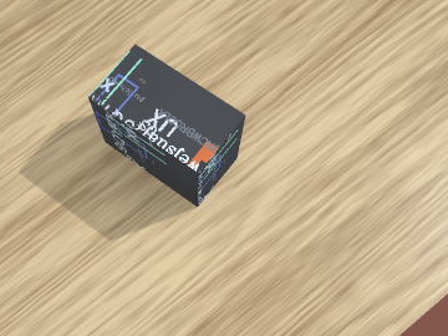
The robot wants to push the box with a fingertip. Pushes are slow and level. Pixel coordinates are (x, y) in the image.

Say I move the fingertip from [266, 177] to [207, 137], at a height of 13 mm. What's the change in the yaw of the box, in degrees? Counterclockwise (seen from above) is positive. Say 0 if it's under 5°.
11
